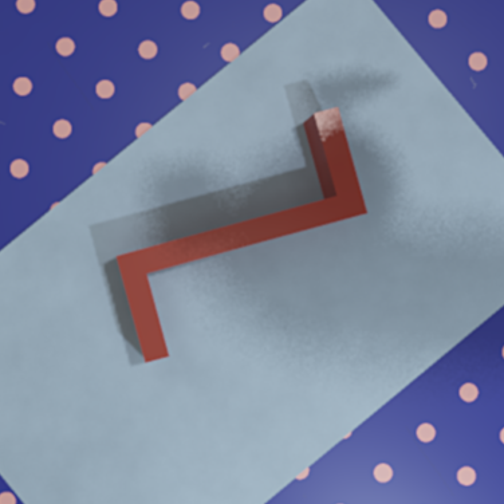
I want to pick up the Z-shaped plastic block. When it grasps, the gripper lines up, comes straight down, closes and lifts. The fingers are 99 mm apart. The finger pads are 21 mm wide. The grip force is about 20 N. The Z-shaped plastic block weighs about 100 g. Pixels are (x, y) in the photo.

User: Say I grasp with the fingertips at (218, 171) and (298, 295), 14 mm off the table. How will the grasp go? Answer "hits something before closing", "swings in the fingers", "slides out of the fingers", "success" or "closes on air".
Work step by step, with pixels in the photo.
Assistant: Way in: clear.
The fingers overlap it by 11 mm from their tips.
Width at the pads: 22 mm
Once gripped, the pads press on it head-on.
Weight: about 100 g
Center of mass: (238, 235), 12 mm horizontally from the middle of where it's gripped
The pads can hold that.
Answer: success
